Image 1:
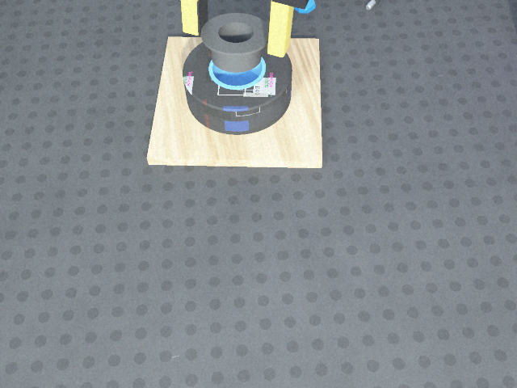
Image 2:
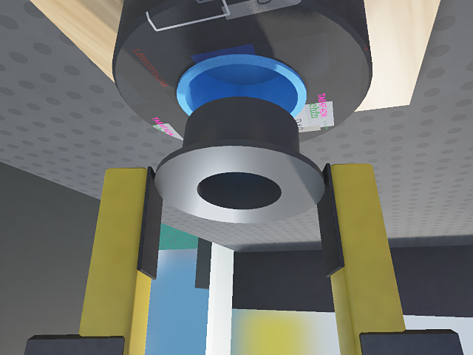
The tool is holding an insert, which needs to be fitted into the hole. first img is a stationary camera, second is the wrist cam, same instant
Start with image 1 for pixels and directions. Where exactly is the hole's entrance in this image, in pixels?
[237, 67]

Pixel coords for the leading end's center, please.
[236, 57]

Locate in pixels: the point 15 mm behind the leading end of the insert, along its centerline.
[236, 40]

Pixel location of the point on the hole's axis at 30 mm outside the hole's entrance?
[235, 38]

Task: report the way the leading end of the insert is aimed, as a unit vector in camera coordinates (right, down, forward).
[-0.01, 0.65, 0.76]

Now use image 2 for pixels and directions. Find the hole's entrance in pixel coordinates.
[241, 101]

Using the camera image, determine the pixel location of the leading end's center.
[241, 135]

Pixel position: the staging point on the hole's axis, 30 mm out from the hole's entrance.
[238, 181]

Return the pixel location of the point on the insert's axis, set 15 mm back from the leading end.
[239, 173]

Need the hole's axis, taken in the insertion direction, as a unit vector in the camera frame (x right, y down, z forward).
[0.03, -0.93, 0.35]

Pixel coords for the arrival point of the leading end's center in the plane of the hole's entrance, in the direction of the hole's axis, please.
[242, 103]

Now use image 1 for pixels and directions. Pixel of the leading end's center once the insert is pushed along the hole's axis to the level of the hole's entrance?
[237, 68]

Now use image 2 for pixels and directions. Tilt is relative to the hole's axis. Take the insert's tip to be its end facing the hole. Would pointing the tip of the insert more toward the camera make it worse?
No

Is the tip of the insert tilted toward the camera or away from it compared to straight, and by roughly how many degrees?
Away from the camera, 7.8°

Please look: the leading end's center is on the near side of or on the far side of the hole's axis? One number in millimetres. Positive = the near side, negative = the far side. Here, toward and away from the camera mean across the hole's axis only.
-1

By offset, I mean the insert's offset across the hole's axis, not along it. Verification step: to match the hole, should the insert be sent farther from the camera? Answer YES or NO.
NO

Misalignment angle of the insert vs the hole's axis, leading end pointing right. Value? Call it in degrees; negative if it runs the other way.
0.9

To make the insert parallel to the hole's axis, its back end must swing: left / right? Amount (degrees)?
right, 0.9°

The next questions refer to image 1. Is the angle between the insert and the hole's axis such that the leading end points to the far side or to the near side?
near side

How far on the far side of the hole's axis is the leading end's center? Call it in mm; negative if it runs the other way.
-1

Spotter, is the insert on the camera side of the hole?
Yes
